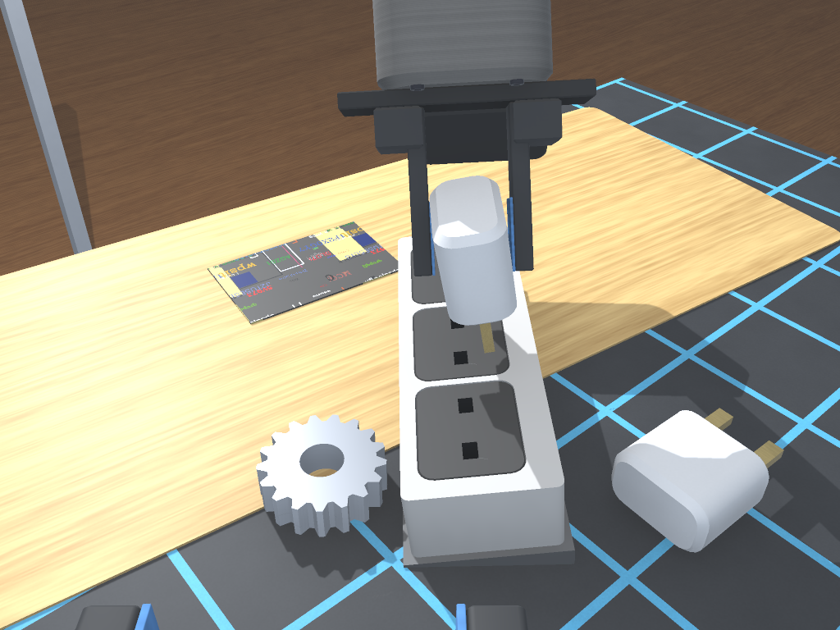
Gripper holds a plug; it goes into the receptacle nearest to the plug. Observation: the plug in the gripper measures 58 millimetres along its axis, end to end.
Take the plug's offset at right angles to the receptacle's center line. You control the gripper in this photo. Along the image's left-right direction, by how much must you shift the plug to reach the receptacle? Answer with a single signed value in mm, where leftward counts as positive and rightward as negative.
+11.1 mm
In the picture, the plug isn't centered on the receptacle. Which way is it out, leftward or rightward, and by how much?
Rightward, 11.1 mm
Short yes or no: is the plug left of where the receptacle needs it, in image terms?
No
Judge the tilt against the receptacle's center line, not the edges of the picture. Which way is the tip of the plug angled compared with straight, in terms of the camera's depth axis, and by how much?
Away from the camera, 3°
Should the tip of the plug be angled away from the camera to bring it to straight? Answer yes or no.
no
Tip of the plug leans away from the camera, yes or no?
Yes
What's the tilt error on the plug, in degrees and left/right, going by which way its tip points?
4° right
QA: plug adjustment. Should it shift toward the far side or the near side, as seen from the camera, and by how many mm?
Far side, 2.5 mm
